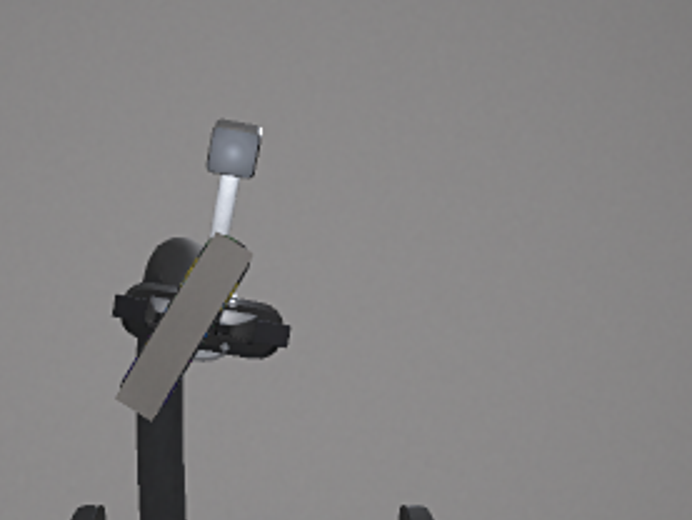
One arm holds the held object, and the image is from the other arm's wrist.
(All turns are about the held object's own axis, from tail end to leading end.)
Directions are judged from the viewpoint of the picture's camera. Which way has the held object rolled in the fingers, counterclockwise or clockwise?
clockwise
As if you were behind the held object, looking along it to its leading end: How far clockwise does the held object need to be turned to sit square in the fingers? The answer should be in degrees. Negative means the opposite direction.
21
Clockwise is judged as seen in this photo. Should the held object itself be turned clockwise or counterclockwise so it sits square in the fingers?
counterclockwise
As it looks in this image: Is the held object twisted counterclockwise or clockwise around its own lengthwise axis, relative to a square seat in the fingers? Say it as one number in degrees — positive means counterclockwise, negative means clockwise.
-21
